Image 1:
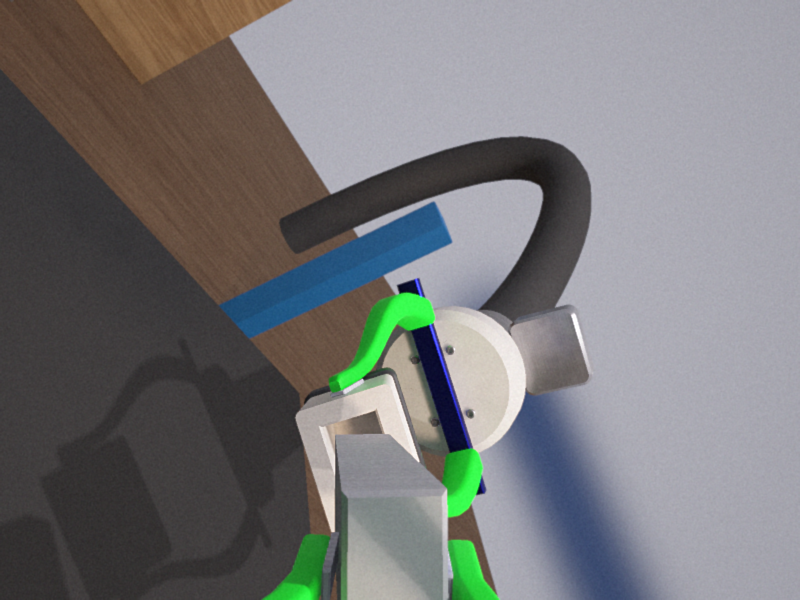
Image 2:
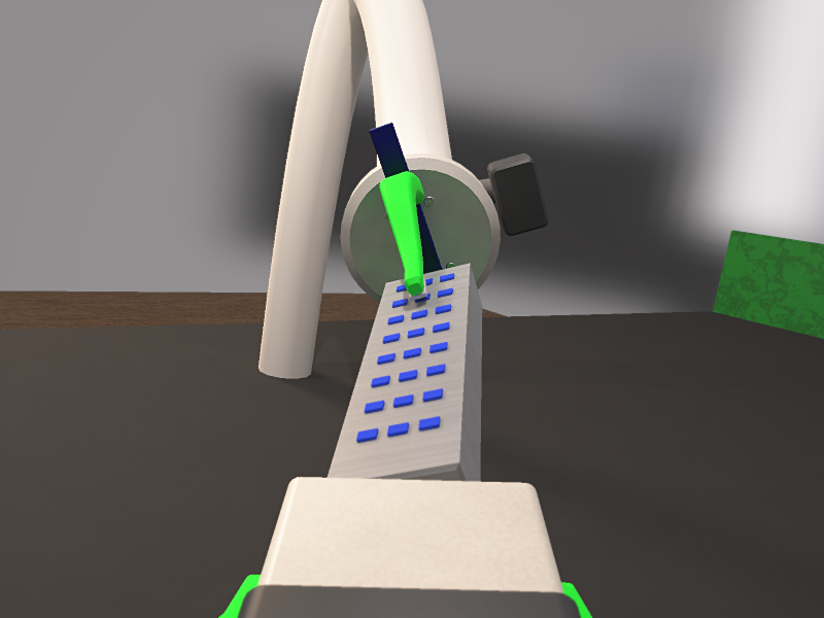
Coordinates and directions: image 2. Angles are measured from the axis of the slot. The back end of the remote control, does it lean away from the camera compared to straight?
No

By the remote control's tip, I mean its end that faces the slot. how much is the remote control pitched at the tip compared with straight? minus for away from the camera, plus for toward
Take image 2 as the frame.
-8°

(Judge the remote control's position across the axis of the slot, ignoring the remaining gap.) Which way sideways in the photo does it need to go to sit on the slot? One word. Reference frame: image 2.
right

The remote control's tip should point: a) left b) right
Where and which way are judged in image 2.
b

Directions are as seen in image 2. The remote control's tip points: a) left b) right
a
